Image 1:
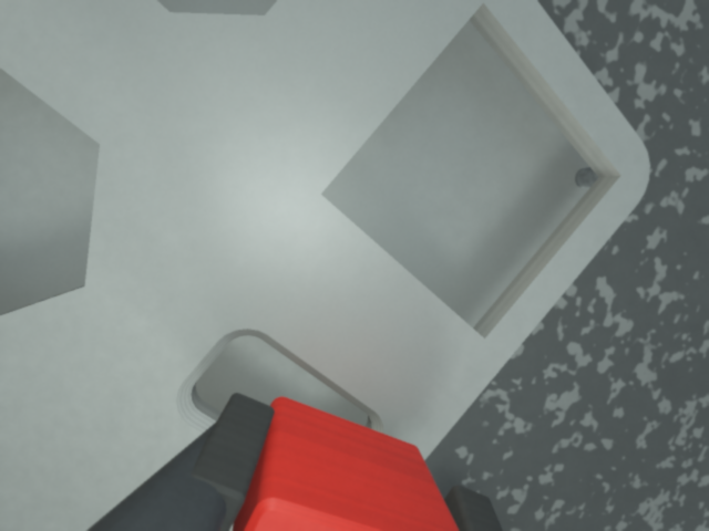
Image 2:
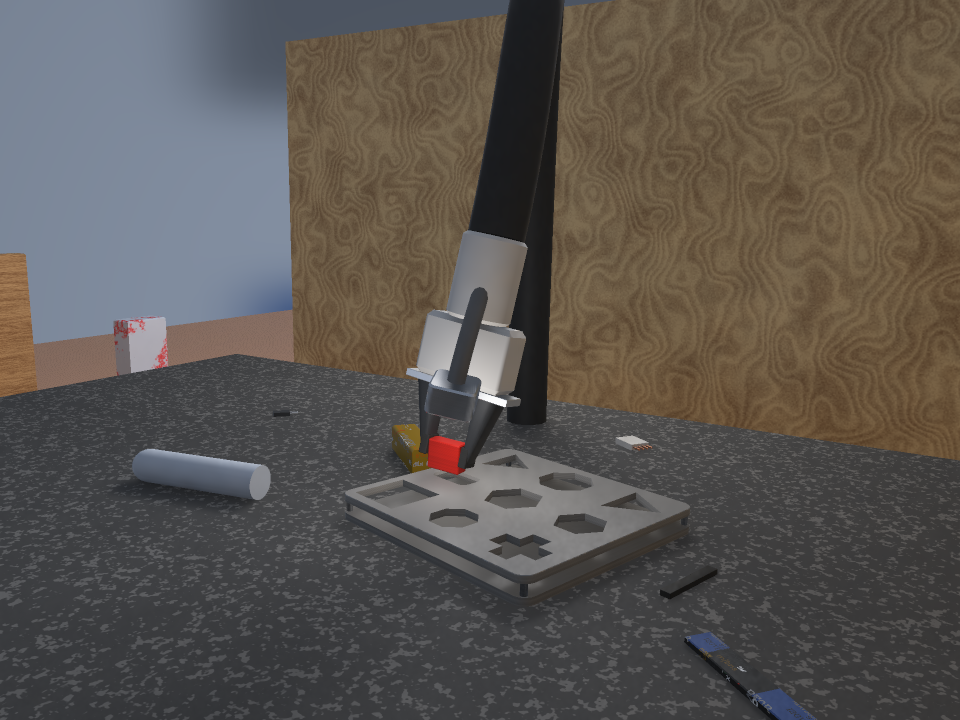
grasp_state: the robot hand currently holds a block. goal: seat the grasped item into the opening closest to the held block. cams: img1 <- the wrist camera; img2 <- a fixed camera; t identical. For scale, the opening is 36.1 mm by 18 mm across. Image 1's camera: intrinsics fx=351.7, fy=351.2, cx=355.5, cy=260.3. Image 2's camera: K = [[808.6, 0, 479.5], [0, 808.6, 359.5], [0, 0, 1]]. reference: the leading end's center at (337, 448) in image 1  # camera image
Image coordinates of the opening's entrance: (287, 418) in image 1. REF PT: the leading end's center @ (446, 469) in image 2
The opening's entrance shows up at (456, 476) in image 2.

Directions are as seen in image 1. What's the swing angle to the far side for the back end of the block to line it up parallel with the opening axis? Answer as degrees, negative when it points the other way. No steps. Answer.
1

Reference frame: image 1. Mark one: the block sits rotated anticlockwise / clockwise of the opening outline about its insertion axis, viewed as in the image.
anticlockwise

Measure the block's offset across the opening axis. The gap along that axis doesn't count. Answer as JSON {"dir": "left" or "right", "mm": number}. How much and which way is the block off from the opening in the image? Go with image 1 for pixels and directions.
{"dir": "right", "mm": 8.7}

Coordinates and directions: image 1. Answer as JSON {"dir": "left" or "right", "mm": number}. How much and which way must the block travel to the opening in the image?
{"dir": "left", "mm": 8.7}

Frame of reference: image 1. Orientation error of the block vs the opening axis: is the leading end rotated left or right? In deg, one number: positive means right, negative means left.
3

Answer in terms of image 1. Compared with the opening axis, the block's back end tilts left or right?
Left

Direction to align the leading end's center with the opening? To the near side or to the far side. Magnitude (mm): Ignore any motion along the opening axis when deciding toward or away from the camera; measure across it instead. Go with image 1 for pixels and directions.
Near side, 5.4 mm

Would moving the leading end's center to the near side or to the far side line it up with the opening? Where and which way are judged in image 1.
Near side
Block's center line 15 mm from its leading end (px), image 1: (347, 515)
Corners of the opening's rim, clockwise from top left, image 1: (241, 329), (382, 429), (327, 495), (177, 405)
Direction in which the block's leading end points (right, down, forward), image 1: [-0.15, -0.13, 0.98]
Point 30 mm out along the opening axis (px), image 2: (456, 441)
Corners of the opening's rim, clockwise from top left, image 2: (433, 473), (450, 469), (479, 480), (463, 484)
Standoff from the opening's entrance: 4.7 mm
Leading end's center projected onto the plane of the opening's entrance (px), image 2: (446, 474)
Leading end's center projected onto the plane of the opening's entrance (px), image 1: (333, 433)

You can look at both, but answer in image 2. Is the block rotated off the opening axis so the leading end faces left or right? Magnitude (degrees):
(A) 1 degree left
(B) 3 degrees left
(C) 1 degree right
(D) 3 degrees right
B

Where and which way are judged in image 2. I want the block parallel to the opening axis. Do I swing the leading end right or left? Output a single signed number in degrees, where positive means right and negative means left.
3
